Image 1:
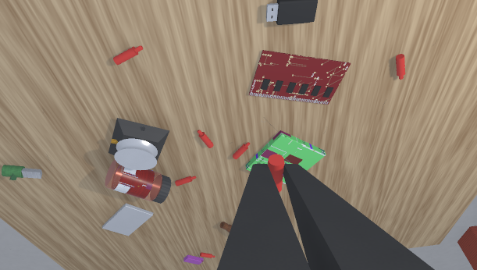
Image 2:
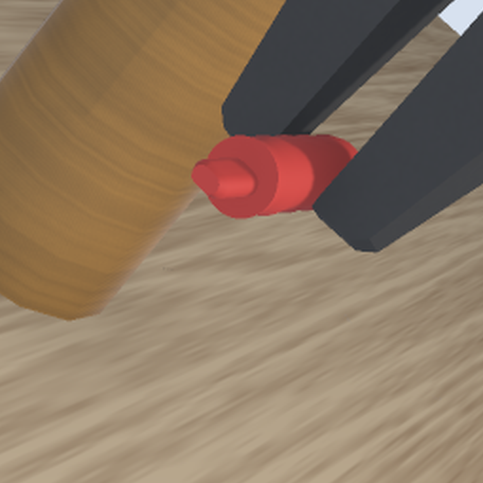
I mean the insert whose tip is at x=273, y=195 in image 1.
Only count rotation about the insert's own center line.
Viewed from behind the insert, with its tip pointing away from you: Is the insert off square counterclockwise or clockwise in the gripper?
counterclockwise
